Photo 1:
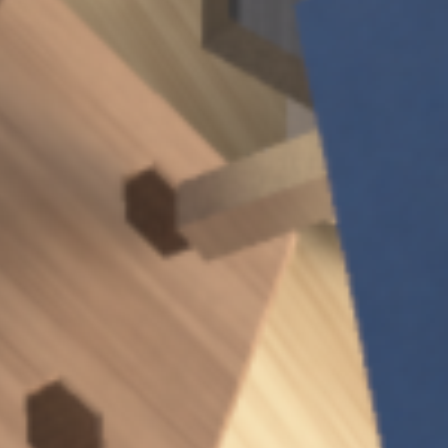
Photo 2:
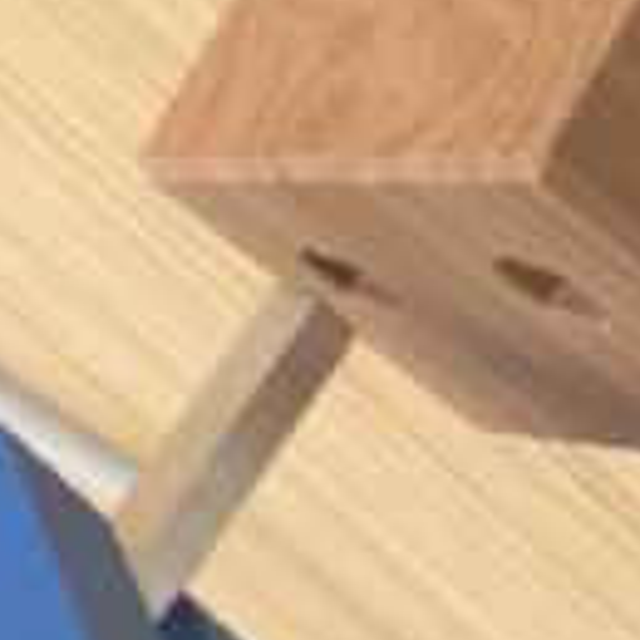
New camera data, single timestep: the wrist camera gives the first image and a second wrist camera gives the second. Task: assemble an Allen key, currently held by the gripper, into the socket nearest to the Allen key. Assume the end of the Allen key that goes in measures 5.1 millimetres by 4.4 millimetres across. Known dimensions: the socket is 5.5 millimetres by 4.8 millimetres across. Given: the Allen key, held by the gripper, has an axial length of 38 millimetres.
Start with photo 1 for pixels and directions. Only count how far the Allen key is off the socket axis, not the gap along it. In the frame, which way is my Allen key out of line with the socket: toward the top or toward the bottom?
bottom

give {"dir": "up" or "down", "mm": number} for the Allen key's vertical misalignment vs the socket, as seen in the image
{"dir": "down", "mm": 1.6}

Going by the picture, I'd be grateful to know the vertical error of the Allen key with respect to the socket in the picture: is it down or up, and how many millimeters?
Down, 1.6 mm

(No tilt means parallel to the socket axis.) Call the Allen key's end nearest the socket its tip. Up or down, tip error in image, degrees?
Up 8°

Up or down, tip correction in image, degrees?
Down 8°

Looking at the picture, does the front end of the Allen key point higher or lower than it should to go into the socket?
higher
